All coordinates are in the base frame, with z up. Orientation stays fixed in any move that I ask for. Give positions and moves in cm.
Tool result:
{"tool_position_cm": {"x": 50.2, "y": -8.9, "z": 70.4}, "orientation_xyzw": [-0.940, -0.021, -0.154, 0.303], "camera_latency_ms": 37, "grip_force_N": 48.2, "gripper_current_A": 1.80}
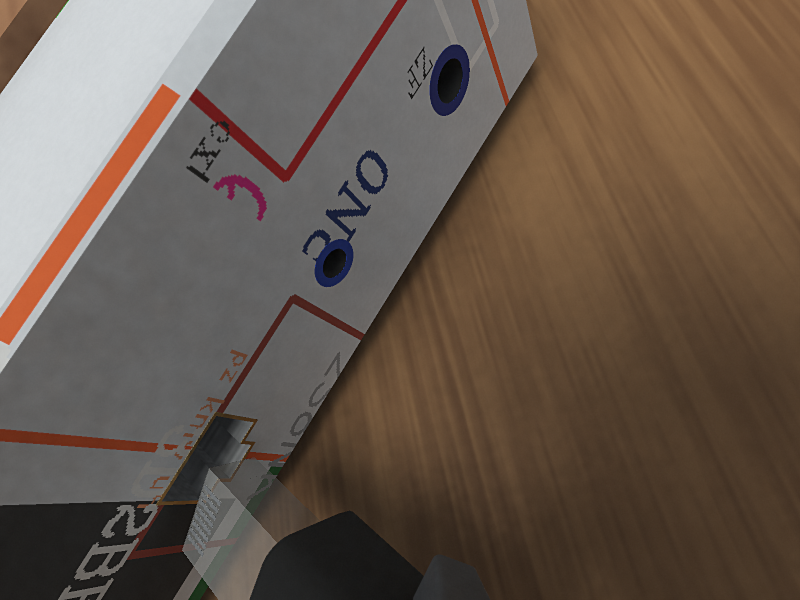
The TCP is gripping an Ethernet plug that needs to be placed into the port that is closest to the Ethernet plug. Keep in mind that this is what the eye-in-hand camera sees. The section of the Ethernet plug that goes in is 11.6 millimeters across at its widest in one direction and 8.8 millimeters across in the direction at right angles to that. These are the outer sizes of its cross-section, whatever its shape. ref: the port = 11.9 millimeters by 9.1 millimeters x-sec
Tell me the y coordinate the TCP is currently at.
-8.9 cm
